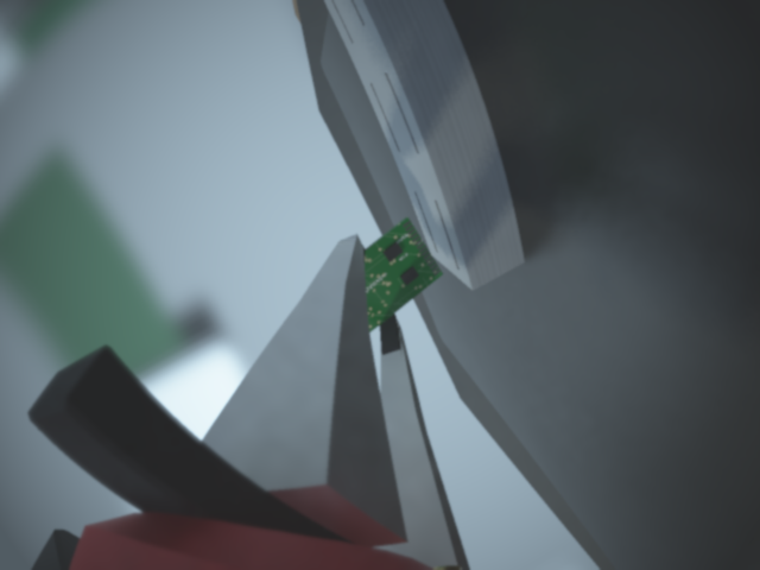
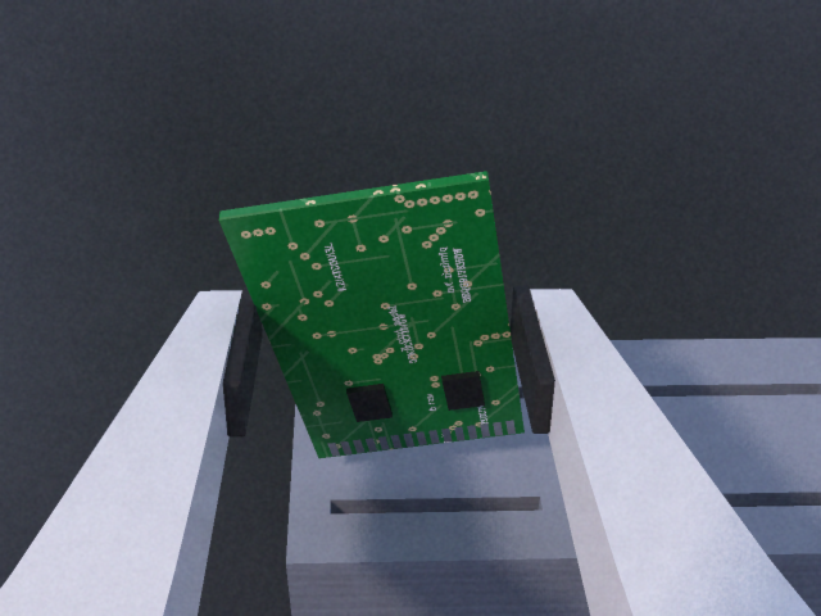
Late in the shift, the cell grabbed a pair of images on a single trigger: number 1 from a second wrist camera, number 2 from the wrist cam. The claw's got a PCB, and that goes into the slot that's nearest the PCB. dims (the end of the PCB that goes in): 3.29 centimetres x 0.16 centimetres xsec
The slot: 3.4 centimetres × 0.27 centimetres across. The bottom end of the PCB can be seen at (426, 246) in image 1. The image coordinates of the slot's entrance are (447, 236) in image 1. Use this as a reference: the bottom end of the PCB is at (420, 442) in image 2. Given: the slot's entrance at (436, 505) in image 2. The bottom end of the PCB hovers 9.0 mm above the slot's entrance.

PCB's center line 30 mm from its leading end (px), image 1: (372, 289)
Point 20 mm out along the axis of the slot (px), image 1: (406, 257)
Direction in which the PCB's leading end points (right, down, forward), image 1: [0.78, -0.62, 0.03]
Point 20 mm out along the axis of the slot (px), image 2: (441, 424)
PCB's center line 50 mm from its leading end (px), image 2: (357, 215)
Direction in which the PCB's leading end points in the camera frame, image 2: [0.16, 0.65, 0.74]
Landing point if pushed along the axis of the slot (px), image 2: (419, 477)
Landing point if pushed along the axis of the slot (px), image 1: (444, 237)
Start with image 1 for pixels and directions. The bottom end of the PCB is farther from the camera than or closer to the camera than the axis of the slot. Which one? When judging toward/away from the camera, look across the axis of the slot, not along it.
Farther
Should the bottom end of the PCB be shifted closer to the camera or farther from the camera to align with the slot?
Closer
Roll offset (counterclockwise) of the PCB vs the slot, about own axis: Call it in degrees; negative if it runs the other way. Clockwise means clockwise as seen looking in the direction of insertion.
0
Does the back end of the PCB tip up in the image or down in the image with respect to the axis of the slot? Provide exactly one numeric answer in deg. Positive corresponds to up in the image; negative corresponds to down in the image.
-12
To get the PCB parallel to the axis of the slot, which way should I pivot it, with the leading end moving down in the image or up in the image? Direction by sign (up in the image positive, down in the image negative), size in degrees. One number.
-12
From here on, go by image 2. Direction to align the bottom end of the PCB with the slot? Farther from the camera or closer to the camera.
Closer
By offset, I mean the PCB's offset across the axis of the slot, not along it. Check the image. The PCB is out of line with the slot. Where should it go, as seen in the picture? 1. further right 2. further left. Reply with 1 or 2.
1
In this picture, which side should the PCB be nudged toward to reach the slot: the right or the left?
It should be nudged toward the right.
